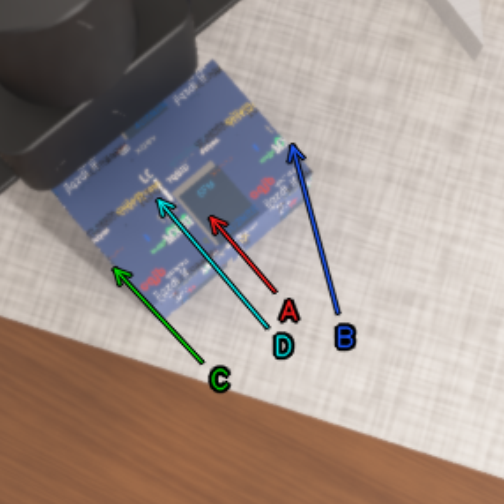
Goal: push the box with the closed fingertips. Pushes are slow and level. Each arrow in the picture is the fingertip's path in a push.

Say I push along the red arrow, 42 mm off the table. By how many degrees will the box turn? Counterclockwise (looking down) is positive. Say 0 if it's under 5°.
0
